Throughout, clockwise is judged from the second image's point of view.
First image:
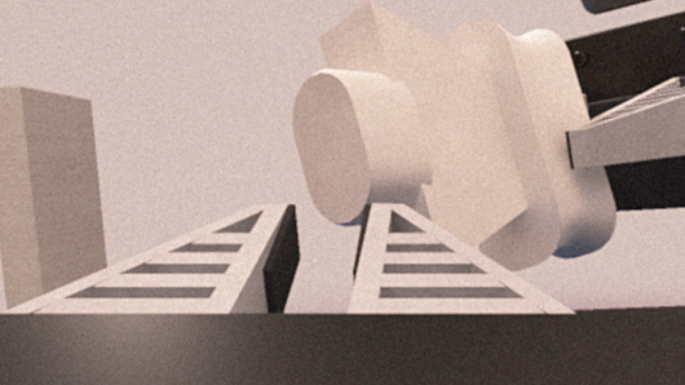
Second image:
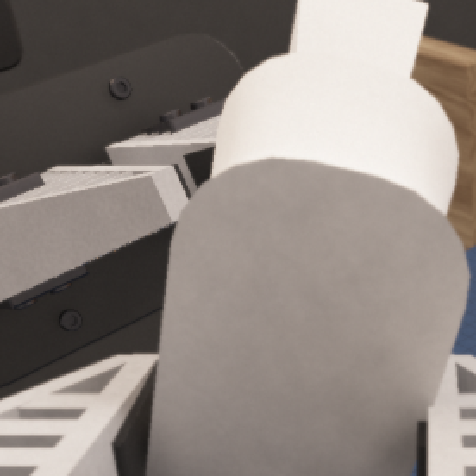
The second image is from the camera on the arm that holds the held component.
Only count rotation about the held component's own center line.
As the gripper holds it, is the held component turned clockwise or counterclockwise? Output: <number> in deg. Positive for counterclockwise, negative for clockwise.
-14
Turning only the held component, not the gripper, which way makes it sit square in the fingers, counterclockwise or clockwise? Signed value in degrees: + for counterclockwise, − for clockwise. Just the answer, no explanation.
14
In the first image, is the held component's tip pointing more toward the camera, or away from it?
Toward
